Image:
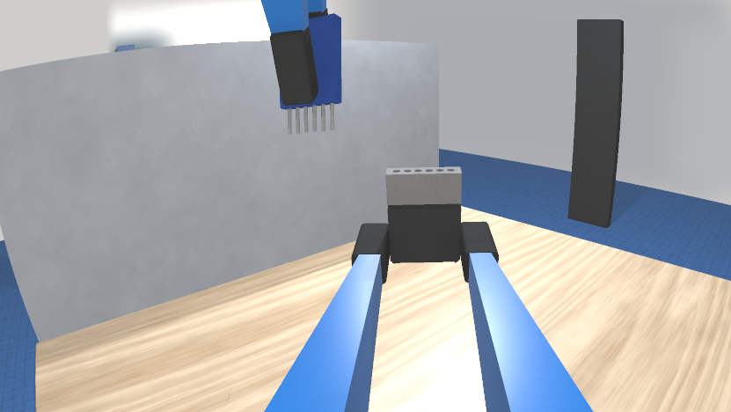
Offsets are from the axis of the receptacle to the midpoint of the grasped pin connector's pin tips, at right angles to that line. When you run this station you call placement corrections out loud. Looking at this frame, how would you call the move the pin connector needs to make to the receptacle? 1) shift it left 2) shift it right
2
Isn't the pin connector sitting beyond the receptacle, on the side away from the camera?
Yes
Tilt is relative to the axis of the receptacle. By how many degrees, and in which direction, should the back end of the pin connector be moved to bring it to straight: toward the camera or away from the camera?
18°, toward the camera
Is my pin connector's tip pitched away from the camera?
No.
